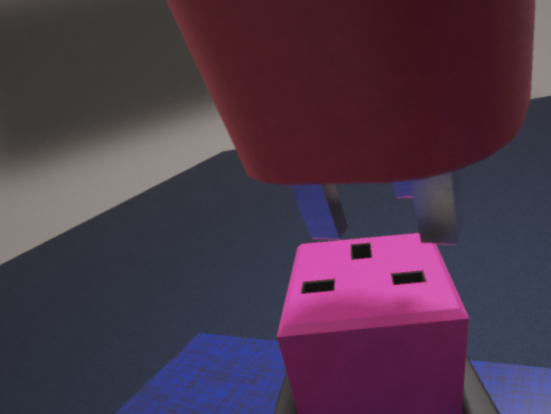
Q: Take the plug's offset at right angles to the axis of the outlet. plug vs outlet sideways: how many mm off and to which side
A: 9.3 mm, right
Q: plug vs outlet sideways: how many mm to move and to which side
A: 9.3 mm, left
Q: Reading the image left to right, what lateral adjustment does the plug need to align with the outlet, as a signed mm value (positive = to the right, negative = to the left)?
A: -9.3 mm
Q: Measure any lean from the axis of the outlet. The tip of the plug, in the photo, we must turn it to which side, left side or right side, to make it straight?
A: left
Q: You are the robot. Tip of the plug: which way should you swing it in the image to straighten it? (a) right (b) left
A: b
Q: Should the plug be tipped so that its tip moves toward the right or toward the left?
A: Its tip should move toward the left.
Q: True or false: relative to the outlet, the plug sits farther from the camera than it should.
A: False
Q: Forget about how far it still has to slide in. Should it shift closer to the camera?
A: No
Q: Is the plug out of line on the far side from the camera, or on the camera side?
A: On the camera side, 17.3 mm.
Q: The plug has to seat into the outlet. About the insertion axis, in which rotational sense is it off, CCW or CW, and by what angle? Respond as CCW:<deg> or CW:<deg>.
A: CW:26
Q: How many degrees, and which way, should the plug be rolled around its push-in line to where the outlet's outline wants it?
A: 26° counterclockwise.
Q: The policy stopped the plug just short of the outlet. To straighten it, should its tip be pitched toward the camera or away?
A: Its tip should be pitched toward the camera.
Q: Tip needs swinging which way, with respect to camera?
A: Toward the camera.
